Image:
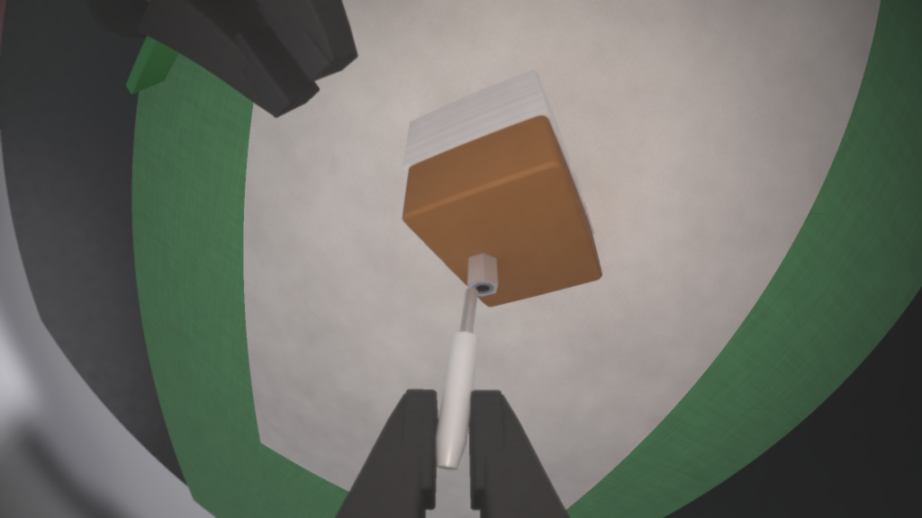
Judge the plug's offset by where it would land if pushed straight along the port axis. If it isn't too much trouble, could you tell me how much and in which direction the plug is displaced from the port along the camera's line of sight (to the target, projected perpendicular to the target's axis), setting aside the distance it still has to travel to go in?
5 mm toward the camera
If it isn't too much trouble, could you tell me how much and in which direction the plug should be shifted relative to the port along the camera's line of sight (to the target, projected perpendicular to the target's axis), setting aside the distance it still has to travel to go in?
5 mm away from the camera
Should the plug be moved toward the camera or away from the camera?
away from the camera
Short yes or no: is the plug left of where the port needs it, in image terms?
Yes
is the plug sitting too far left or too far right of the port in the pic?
too far left
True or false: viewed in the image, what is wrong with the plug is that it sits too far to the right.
False
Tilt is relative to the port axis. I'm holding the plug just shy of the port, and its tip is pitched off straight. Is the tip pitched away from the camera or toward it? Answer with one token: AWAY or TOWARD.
AWAY
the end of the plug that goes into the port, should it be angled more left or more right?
left
